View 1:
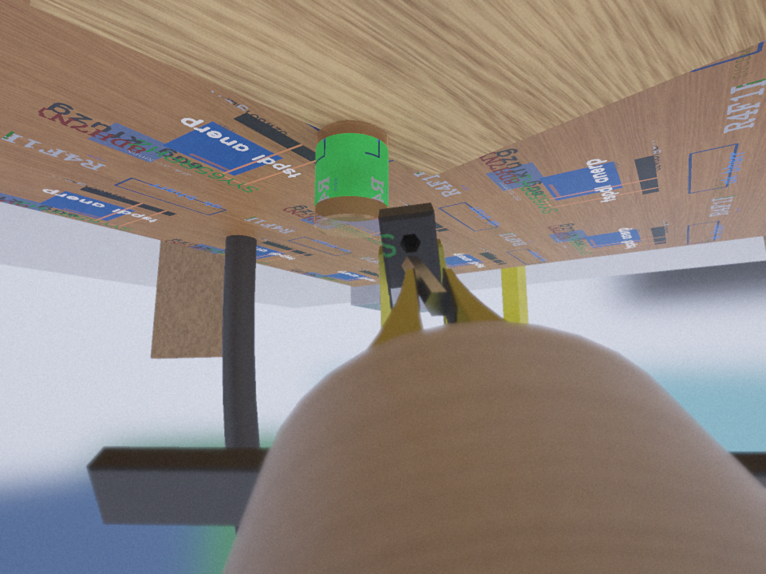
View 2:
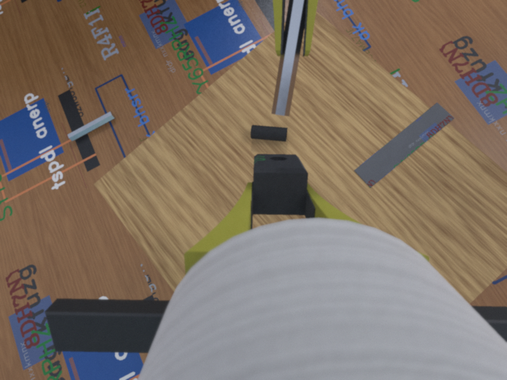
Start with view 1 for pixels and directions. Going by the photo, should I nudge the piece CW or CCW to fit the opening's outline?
Nudge it 7° CCW.
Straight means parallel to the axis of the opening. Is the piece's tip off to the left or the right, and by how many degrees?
The left, 7°
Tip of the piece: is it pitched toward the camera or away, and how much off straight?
Away, 3°
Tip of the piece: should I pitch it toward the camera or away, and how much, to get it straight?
Toward, 3°
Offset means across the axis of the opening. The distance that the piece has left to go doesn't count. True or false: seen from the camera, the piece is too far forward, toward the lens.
False
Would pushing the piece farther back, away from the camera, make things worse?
Yes
